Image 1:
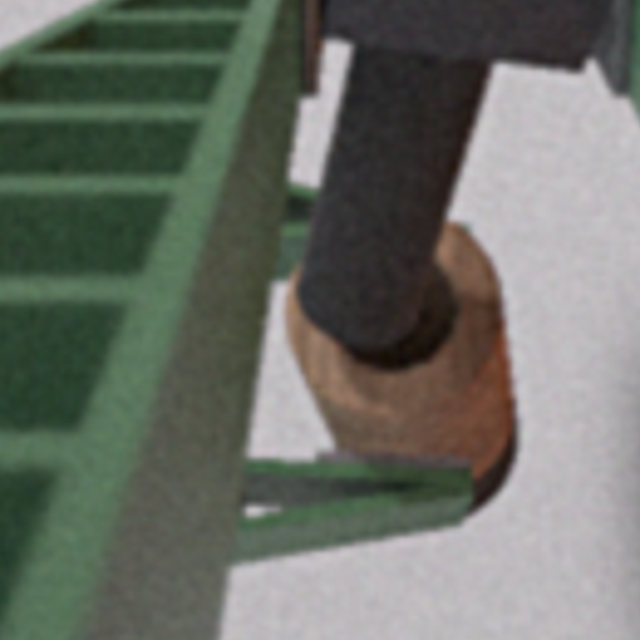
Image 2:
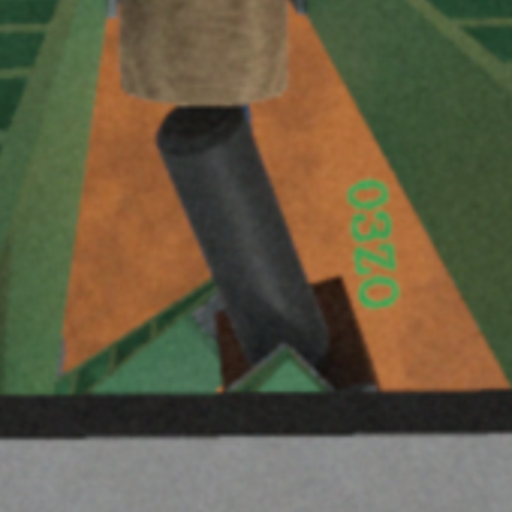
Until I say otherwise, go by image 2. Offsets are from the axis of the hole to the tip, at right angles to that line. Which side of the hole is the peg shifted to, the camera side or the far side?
The camera side, 4.2 mm.

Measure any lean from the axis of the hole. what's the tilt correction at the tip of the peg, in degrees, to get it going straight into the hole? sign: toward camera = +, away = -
-19°

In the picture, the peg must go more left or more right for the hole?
More right

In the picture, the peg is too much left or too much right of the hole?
Too much left

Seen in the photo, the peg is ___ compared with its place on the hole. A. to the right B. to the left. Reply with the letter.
B

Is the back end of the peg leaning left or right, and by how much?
Right, 18°

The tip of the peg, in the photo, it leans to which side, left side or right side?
left
